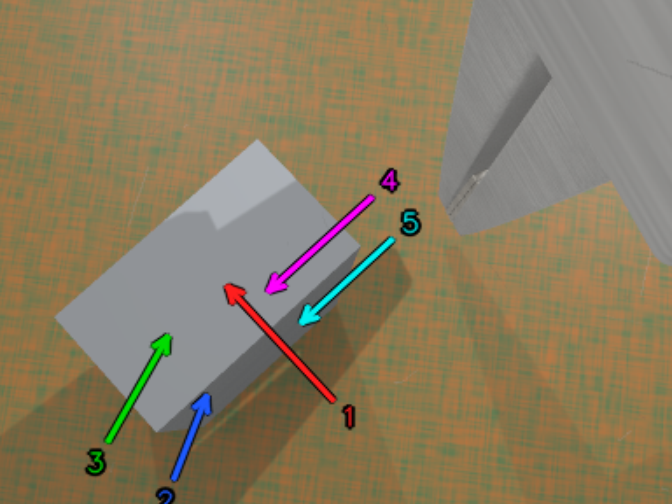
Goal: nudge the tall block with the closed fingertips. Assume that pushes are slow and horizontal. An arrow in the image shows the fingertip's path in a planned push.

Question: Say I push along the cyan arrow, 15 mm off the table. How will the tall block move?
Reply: It slides, and turns clockwise by about 20° (seen from above).
